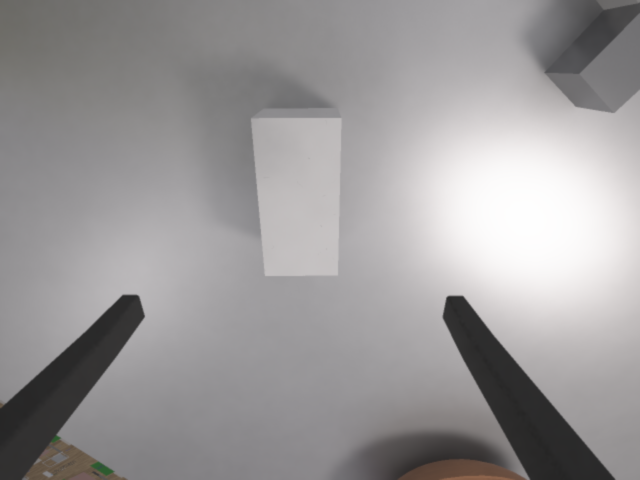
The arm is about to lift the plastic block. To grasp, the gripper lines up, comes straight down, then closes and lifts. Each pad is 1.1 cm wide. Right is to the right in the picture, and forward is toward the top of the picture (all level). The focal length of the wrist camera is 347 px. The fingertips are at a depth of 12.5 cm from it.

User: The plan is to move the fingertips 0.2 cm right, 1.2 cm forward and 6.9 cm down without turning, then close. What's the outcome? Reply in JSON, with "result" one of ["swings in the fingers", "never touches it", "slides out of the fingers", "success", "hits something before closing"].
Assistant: {"result": "never touches it"}

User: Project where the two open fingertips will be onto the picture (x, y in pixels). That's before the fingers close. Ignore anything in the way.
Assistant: (201, 205) and (410, 206)

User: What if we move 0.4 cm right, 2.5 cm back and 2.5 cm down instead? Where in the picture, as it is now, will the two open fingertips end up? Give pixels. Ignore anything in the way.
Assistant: (189, 316) and (427, 317)

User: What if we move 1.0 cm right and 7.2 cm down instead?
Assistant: (220, 224) and (420, 225)

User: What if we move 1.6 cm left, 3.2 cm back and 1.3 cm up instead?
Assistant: (103, 398) and (397, 399)

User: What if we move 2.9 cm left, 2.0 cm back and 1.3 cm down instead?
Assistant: (99, 325) and (358, 326)
